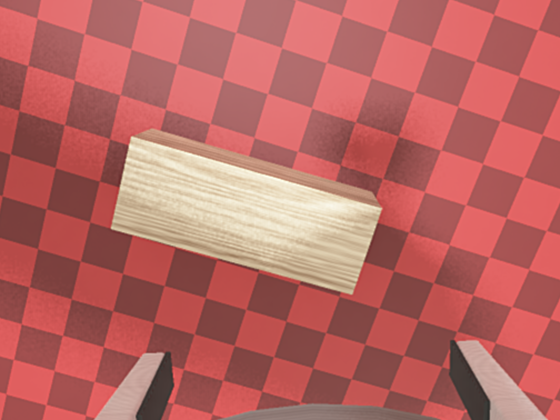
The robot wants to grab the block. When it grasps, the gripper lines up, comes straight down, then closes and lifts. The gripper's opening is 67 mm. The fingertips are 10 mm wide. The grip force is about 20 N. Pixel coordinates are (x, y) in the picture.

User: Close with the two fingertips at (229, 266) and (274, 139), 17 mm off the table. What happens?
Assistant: It's held firmly, and lifts cleanly.
